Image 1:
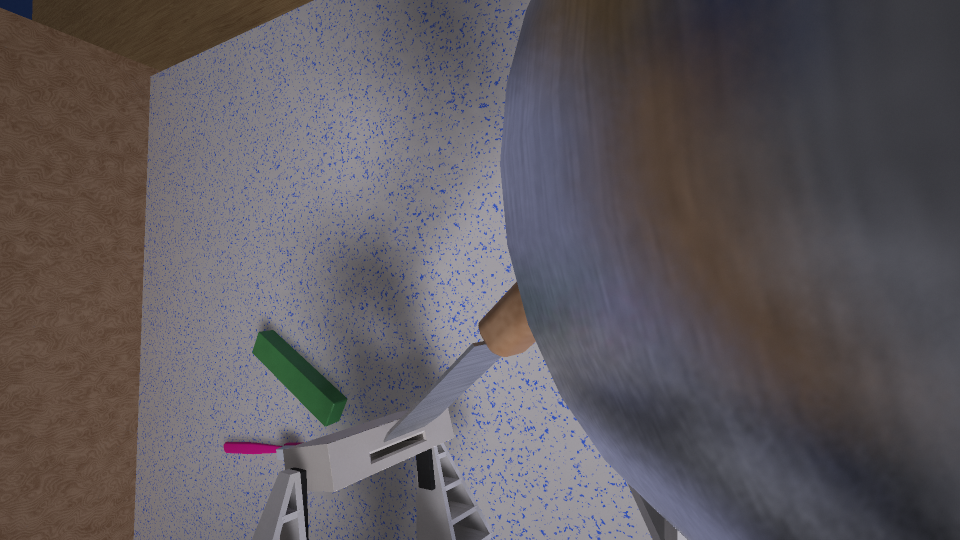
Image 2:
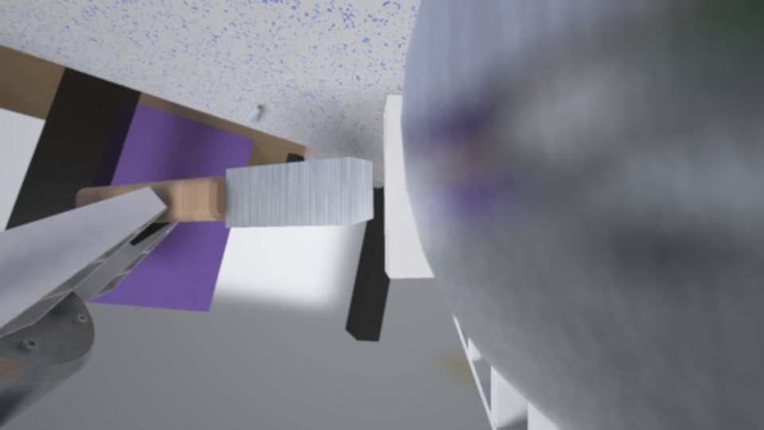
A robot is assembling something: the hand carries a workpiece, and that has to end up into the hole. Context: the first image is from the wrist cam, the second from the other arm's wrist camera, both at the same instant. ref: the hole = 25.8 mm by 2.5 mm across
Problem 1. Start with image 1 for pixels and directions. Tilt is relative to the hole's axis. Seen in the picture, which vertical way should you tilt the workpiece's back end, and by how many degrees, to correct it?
Down, 22°

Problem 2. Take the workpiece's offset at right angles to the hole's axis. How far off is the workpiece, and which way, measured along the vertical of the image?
4.4 mm toward the top

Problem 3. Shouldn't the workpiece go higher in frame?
No

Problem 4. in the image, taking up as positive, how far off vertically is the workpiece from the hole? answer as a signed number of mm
+4.4 mm
